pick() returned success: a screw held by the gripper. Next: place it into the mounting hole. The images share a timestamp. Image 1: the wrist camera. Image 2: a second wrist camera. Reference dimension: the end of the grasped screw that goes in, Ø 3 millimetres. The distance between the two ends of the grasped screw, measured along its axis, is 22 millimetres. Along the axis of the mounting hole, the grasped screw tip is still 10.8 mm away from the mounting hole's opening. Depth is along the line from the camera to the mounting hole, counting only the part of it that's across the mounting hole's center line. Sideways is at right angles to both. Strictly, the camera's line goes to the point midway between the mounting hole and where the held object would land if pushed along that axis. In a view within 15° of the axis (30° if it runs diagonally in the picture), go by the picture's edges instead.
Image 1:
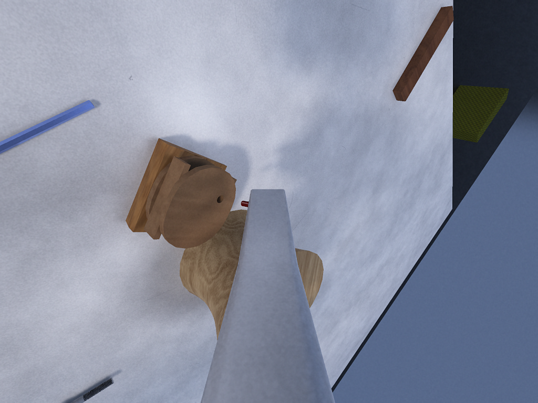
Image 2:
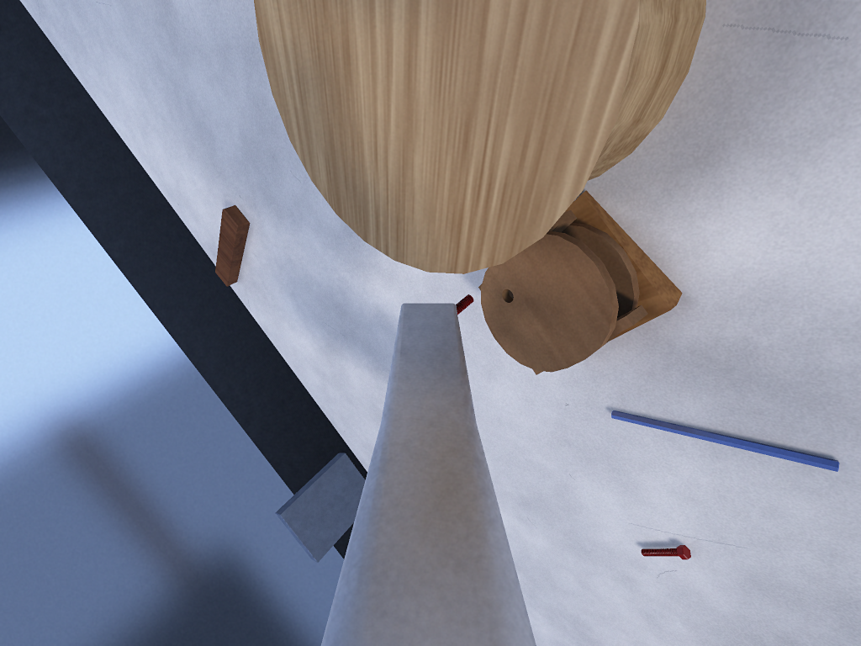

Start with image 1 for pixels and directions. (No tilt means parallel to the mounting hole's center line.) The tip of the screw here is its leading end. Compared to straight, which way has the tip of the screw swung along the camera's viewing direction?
Away from the camera
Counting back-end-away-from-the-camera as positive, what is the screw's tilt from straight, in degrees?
-15 degrees
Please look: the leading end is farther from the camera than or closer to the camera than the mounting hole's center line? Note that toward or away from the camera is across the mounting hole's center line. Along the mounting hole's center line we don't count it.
farther
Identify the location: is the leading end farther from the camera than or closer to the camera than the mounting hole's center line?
farther
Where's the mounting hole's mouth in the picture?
(220, 199)
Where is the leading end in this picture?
(242, 203)
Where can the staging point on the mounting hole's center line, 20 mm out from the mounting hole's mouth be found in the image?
(246, 216)
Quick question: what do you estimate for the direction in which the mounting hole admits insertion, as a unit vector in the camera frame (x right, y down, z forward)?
[-0.74, -0.44, 0.51]
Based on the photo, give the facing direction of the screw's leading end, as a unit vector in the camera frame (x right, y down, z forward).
[-0.73, -0.12, 0.67]
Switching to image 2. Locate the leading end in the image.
(470, 298)
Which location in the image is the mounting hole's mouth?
(507, 296)
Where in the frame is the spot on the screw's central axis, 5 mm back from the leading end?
(459, 307)
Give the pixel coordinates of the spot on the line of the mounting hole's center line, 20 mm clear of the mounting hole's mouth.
(465, 315)
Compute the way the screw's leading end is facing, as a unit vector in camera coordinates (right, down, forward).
[0.73, -0.59, 0.35]
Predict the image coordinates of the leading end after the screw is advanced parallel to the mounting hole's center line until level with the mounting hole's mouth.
(492, 288)
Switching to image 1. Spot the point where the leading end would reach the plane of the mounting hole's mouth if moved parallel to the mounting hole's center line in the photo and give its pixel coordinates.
(229, 194)
